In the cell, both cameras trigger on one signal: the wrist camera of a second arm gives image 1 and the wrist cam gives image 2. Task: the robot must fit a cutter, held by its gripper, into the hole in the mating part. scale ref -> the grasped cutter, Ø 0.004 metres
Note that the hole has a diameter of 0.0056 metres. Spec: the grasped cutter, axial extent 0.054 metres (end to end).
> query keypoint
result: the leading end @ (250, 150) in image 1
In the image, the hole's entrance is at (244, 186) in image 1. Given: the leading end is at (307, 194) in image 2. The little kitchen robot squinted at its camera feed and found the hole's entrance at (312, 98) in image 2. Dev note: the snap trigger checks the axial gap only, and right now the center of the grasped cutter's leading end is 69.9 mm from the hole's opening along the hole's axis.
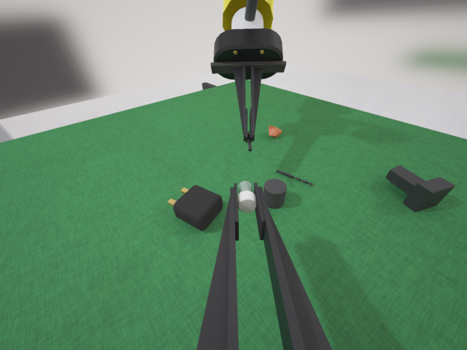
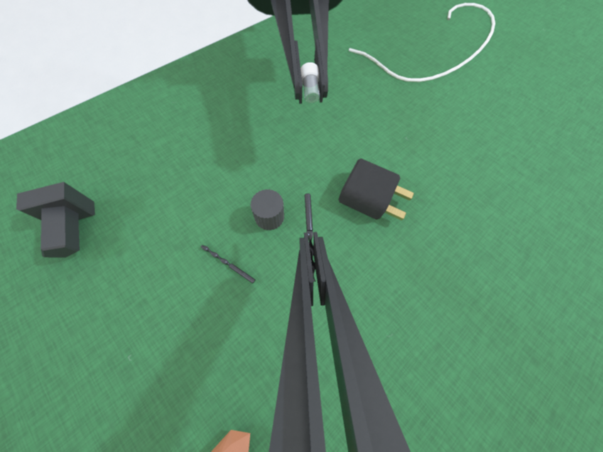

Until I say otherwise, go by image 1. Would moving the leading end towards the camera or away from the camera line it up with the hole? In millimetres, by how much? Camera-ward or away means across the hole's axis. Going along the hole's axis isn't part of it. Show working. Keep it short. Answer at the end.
Image 1: leading end at (250, 150), hole at (244, 186)
Image 2: leading end at (307, 194), hole at (312, 98)
Let g be the gap along the axis, d the offset away from image 1's camera, and s the offset to the right in image 1
s ≈ 10.0 mm
In image 1 it looks 38.5 mm out along the axis: 0.57 g - 0.82 d + 0.05 s = 38.5
In image 2 it looks 52.4 mm out along the axis: 0.76 g + 0.62 d - 0.2 s = 52.4
Solving: g = 69.8 mm, d = 2.2 mm
So: 2.2 mm towards

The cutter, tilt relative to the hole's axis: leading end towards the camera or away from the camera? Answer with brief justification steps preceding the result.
Leading end at (250, 150)
50 mm back along its center line: (248, 132)
If it were straight, that would be at (246, 134)
The difference has a component of 1.6 px towards the camera
At about 0.73 px/mm, that's 1.6 / 0.73 = 2.2 mm
Its rear end leans asin(2.2 / 50) = 3° that way, so its leading end points away from the camera
So: Away
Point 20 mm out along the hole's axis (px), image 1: (243, 173)
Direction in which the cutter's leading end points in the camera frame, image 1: [-0.03, 0.56, -0.83]
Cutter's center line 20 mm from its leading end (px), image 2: (309, 224)
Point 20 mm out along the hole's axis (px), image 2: (315, 123)
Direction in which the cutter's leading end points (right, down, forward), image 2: [-0.05, -0.96, 0.29]
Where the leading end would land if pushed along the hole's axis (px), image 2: (297, 99)
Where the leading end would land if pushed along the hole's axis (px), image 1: (258, 186)
